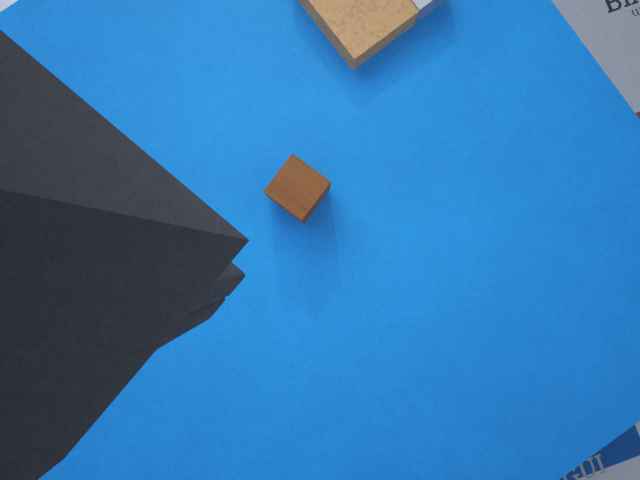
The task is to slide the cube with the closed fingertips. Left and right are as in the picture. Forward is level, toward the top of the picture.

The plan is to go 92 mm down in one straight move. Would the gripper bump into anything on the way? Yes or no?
No
